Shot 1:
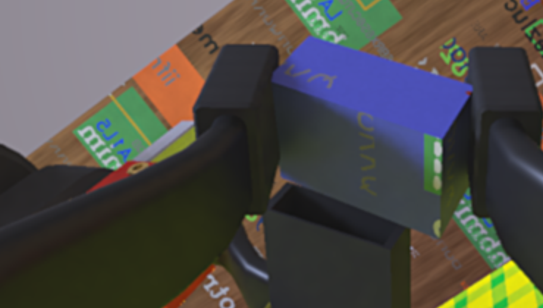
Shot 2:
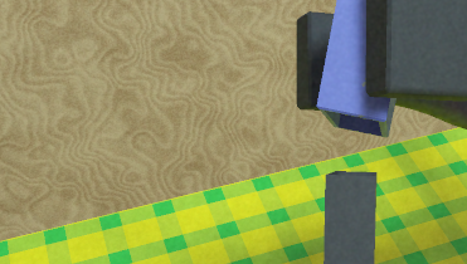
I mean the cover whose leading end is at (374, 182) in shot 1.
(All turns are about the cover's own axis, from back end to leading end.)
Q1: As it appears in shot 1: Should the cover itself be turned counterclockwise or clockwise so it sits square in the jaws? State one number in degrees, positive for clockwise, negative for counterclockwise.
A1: -26

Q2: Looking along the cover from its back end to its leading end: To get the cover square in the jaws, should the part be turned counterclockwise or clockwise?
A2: counterclockwise

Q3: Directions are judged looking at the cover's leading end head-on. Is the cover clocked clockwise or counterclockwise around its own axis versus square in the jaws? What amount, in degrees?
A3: counterclockwise, 26°

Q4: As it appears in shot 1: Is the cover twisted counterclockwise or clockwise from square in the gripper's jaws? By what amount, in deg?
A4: clockwise, 26°
